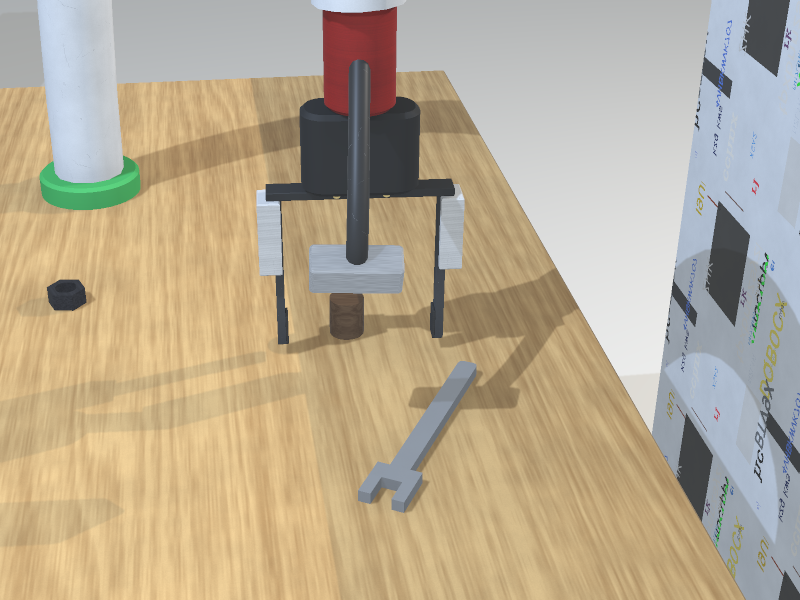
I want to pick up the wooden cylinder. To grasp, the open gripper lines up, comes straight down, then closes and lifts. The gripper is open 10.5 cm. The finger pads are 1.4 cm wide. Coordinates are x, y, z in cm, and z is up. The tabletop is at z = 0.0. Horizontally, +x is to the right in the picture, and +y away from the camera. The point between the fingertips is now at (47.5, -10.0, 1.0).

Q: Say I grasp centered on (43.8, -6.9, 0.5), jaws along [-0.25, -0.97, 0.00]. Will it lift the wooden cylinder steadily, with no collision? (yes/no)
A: no
